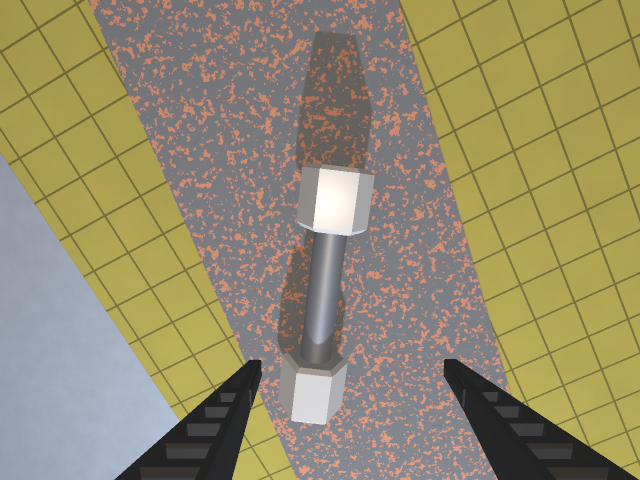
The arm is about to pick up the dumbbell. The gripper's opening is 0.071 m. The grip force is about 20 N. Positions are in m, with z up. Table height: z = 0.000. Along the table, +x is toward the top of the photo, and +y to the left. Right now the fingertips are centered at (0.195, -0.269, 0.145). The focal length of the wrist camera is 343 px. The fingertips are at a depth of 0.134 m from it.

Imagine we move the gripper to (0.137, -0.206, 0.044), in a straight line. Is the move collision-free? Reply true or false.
true

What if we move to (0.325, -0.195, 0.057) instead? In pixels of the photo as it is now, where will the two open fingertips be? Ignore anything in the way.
(154, 77) and (277, 75)

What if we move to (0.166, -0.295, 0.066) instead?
(327, 340) and (440, 340)

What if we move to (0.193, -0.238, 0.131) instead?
(197, 355) and (361, 355)

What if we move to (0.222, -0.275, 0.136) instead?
(280, 295) and (457, 294)

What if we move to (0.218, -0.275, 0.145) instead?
(275, 313) and (463, 312)

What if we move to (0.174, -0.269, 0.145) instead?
(263, 415) and (439, 415)

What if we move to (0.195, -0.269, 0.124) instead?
(270, 341) and (427, 340)

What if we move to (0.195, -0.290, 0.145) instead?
(315, 368) and (498, 367)
